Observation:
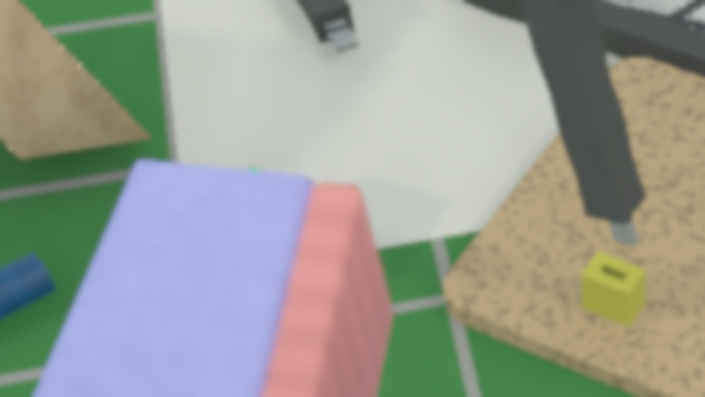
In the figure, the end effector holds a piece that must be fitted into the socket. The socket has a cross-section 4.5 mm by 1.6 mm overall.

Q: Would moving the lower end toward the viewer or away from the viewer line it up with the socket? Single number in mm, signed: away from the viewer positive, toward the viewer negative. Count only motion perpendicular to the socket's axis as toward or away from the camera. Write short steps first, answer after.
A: Lower end at (626, 241), socket at (613, 272)
Gap along the axis ≈ 8.5 mm
Pushed straight in, it lands at (627, 278)
Its miss has a component of 5.9 px toward the viewer
Scale that way ≈ 4.78 px/mm
Offset = 5.9 / 4.78 = 1.2 mm
Final answer: 1.2
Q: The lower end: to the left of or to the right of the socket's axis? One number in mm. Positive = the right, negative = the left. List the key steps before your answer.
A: Lower end at (626, 241), socket at (613, 272)
Gap along the axis ≈ 8.5 mm
Pushed straight in, it lands at (627, 278)
Its miss has a component of 13.7 px to the right
Scale that way ≈ 6.36 px/mm
Offset = 13.7 / 6.36 = 2.2 mm
Final answer: 2.2
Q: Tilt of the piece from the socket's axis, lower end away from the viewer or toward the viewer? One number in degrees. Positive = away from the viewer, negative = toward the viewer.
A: -7
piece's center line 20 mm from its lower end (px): (596, 139)
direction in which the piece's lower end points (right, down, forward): [0.20, 0.66, 0.72]
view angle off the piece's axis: 50 degrees
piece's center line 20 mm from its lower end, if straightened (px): (625, 146)
